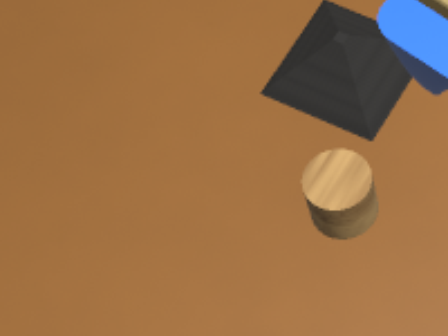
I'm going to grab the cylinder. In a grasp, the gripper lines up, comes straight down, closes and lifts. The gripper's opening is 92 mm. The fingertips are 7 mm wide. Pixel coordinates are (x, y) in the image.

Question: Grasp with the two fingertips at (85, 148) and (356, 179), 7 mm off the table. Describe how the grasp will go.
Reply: A finger hits the cylinder on the way in.
